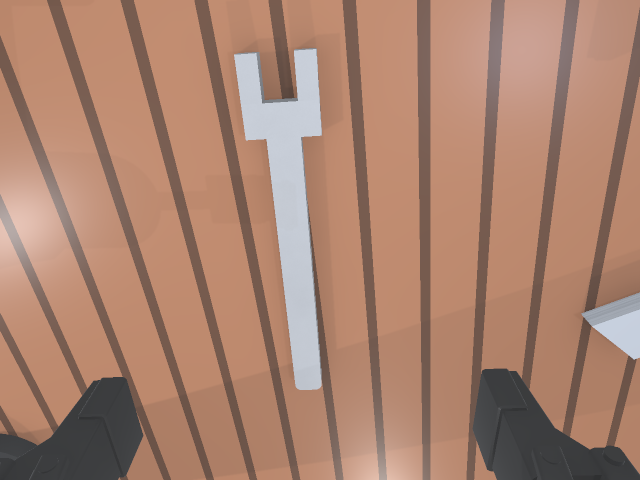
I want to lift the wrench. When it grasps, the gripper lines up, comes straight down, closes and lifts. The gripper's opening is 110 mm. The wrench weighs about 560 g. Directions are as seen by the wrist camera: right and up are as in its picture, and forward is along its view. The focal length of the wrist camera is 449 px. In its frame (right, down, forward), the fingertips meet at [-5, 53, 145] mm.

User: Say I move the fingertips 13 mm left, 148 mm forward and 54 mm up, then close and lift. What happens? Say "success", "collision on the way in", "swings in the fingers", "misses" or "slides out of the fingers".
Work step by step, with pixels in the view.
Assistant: Open fingertips: [208, 241] and [377, 236]
Their height above the table: 17 mm
Way in: clear.
Between the pads: nothing. They close 5 mm short of it.
Answer: misses
